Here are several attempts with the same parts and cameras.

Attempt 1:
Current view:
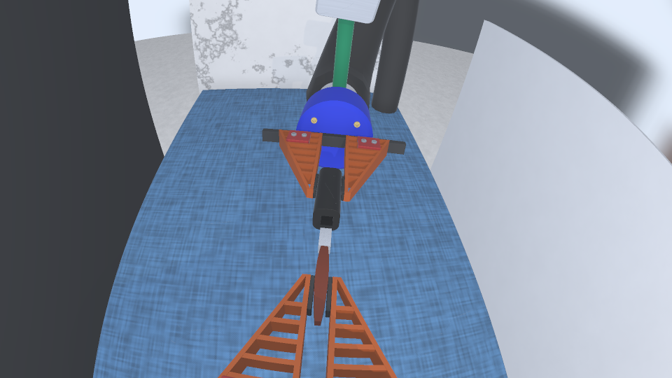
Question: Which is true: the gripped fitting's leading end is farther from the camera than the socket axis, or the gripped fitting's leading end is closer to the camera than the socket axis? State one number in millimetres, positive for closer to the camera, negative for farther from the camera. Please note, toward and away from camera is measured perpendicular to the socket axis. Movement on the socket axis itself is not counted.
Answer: 0
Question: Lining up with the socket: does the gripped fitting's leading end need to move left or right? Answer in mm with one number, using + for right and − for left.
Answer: 0
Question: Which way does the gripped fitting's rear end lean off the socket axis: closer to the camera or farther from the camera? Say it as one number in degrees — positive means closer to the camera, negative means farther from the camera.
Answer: 0
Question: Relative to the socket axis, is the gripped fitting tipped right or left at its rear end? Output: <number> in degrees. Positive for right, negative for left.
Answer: 0
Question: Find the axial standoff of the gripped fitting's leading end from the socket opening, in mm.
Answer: 9 mm

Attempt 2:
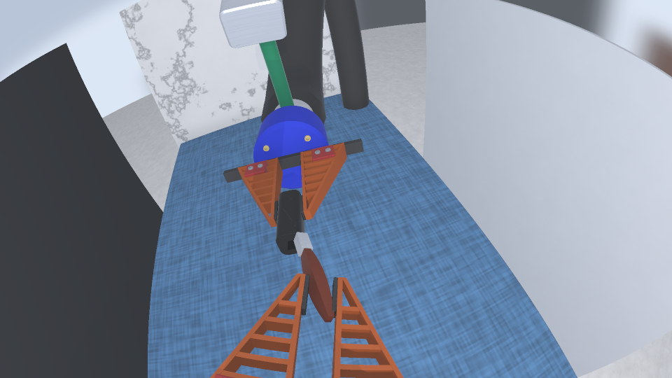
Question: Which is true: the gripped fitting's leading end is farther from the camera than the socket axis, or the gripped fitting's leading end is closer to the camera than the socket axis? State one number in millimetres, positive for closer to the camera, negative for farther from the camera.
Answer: 8
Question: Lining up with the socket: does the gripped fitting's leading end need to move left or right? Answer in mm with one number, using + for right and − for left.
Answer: -5
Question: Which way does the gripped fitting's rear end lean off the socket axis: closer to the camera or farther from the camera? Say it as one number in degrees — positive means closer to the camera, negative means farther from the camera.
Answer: 3
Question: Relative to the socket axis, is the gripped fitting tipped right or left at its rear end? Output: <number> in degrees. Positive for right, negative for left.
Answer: 11
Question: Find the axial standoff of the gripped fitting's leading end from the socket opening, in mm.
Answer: 2 mm

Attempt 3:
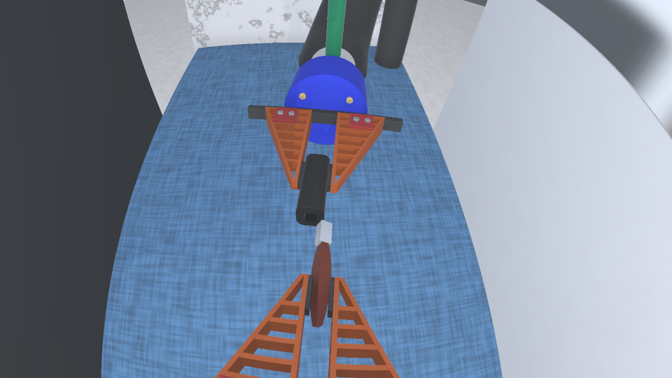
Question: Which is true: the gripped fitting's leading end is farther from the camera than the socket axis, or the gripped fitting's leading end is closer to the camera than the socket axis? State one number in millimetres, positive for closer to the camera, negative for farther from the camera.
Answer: 1
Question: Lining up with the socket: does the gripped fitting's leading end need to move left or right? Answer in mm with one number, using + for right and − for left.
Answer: -7
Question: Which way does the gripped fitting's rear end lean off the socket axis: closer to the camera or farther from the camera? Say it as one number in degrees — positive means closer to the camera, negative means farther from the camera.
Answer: 0
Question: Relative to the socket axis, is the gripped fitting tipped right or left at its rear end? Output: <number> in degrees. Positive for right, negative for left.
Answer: 1
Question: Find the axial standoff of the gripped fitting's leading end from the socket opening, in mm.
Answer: 4 mm

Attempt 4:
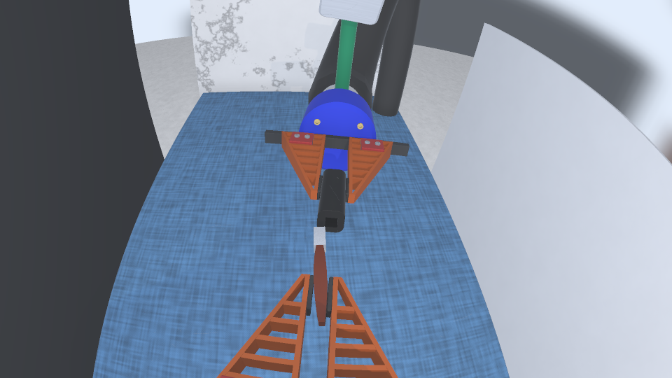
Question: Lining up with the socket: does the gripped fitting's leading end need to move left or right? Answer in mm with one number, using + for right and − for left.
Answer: 6
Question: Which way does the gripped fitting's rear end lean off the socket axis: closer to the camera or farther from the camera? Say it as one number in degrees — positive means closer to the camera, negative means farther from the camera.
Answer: -2
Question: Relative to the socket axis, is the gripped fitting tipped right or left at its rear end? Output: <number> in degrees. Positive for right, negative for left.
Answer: 5
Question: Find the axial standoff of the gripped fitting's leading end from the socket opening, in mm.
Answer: 7 mm

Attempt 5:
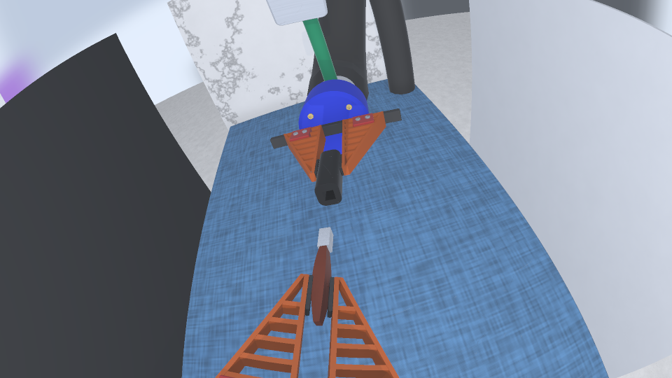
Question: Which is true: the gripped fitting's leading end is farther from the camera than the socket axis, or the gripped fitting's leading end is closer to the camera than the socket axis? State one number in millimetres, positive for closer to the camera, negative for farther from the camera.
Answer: -1
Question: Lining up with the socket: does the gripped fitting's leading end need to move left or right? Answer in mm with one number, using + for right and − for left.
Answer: 0
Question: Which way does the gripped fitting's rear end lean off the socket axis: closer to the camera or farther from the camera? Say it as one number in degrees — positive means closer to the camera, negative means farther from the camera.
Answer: -1
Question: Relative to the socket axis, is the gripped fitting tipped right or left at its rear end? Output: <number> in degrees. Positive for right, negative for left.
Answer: 0
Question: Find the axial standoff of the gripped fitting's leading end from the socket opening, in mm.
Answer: 29 mm

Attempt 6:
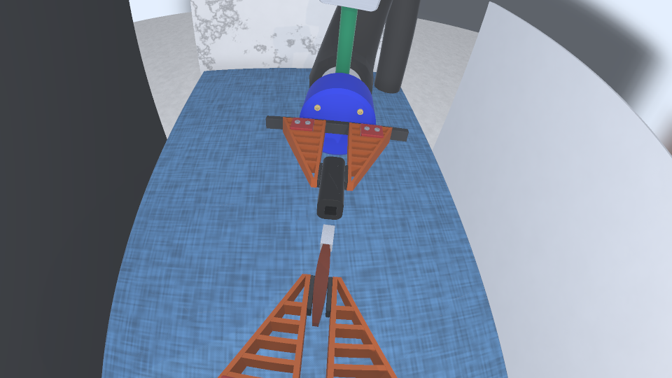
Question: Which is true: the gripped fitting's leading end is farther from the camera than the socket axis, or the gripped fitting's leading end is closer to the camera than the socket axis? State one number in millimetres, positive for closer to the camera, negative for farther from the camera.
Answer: 3
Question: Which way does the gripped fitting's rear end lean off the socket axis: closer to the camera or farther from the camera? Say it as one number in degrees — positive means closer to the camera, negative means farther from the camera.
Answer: 0
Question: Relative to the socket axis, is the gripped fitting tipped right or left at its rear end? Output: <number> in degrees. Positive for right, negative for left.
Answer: -3
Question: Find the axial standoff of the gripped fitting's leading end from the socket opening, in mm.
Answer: 16 mm

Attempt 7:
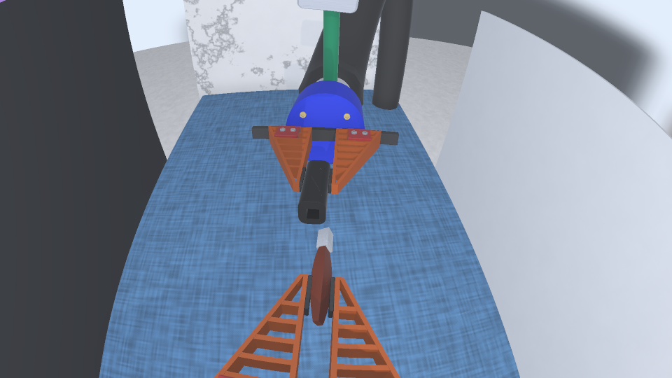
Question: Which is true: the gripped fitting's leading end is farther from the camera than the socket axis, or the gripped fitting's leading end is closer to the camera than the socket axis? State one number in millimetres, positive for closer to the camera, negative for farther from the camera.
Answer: -6
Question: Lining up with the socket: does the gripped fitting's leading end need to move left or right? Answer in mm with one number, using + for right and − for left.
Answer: -8
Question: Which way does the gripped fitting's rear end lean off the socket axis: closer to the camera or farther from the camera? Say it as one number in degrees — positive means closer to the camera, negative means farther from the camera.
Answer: 0
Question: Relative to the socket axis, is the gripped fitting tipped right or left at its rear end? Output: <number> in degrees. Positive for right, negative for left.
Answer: 0
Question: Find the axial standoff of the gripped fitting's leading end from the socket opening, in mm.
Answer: 6 mm

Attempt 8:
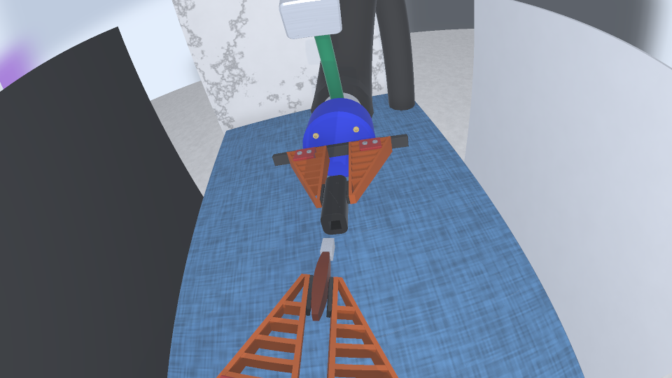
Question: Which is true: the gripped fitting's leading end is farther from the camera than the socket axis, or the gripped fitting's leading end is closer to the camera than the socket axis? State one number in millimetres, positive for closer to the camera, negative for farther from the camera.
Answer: 1
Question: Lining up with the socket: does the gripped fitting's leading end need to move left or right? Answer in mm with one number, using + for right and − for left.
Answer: 3
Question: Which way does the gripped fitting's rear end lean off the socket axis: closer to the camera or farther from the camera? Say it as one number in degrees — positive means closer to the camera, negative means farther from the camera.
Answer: 11
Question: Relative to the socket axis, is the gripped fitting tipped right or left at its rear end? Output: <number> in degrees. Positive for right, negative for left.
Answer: -3
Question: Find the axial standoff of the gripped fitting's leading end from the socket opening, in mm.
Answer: 15 mm
